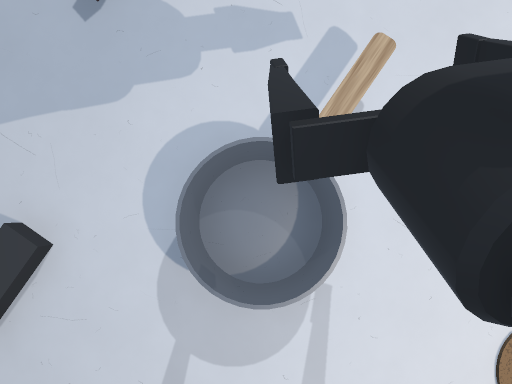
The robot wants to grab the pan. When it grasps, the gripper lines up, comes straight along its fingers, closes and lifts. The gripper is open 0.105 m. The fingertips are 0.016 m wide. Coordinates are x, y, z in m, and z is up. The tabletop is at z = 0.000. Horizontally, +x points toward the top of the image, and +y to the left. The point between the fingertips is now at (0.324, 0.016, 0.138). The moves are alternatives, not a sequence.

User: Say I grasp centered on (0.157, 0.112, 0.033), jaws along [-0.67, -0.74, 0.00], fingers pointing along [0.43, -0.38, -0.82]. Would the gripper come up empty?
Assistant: Yes

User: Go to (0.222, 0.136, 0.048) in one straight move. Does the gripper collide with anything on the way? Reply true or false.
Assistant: false

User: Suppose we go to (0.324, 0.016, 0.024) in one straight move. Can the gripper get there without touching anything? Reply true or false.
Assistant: false

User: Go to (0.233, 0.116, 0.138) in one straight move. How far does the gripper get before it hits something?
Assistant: All the way
